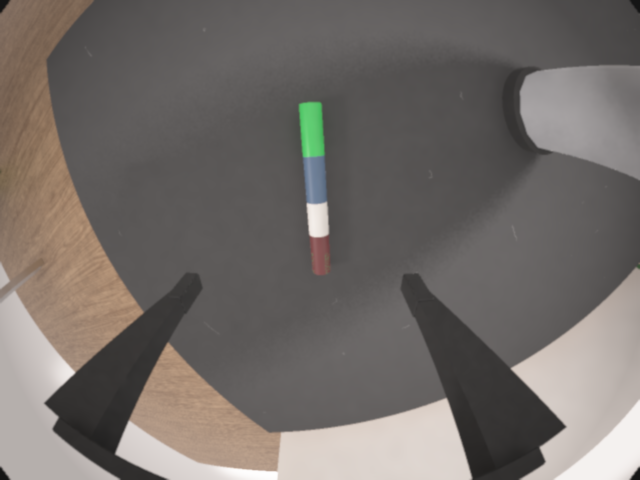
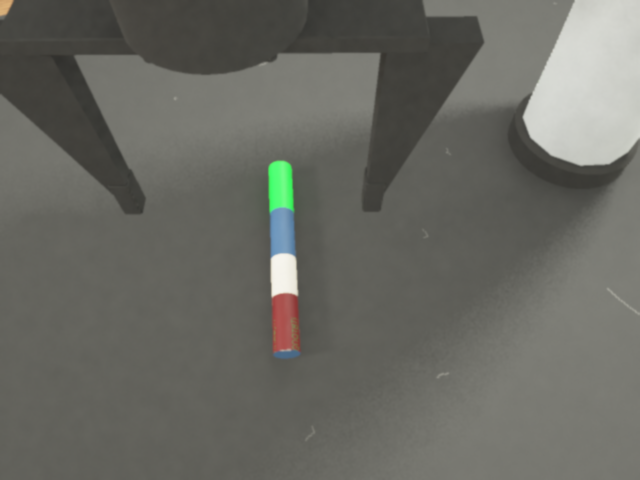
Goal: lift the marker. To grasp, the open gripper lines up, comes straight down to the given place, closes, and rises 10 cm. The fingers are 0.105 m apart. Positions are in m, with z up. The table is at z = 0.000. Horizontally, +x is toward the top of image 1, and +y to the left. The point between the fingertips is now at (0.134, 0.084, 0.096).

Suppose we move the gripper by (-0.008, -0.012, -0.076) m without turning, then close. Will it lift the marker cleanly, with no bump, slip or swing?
No

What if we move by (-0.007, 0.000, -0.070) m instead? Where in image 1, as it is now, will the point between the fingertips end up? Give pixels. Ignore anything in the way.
(305, 239)

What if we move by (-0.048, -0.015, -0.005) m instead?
(326, 341)

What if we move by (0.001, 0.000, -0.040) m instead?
(302, 247)

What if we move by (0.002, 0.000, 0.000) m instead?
(297, 280)

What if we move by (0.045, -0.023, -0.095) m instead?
(335, 166)

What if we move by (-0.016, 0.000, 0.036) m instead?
(293, 363)

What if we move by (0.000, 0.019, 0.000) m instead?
(260, 283)

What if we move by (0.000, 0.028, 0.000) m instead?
(243, 282)
